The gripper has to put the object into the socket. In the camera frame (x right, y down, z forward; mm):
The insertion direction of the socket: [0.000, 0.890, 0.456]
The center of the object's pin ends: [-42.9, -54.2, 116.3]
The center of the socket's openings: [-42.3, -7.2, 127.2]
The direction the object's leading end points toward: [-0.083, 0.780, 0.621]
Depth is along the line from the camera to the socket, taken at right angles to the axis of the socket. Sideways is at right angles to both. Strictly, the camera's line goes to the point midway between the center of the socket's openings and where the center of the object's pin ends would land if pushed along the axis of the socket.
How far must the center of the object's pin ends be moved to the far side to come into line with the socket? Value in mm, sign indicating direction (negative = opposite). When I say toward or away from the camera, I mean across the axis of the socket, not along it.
-11.3

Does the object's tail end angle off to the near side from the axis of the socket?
yes

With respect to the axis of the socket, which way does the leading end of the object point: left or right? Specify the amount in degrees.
left, 1°

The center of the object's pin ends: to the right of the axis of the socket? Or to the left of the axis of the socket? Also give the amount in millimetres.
right, 3.3 mm
